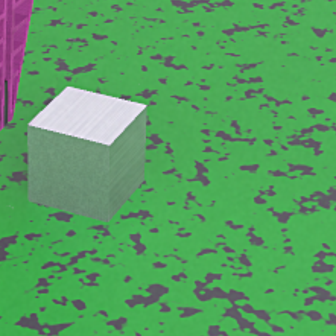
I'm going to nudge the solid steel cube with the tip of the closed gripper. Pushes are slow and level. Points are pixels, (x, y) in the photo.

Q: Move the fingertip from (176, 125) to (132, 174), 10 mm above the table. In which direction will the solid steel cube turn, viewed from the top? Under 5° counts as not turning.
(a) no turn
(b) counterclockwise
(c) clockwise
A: c
